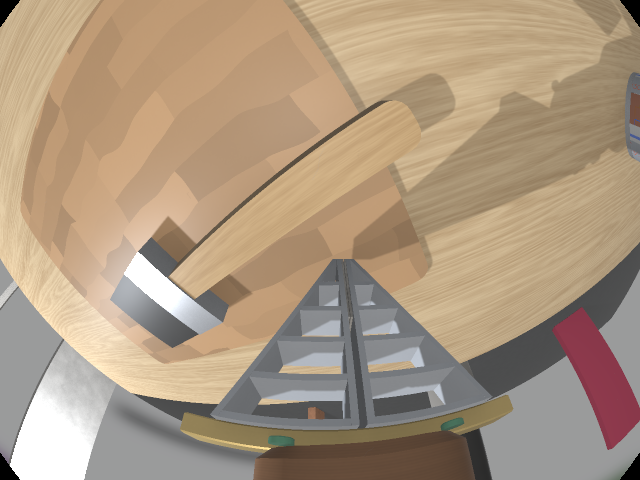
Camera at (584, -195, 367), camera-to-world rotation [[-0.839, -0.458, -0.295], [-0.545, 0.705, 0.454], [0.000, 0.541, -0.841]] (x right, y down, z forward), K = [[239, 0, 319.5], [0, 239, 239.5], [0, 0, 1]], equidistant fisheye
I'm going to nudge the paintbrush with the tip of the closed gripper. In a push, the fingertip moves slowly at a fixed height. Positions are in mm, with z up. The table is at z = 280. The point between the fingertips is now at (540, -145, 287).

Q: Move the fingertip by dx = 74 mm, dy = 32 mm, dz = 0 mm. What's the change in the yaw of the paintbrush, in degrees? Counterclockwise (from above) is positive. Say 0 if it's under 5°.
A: 26
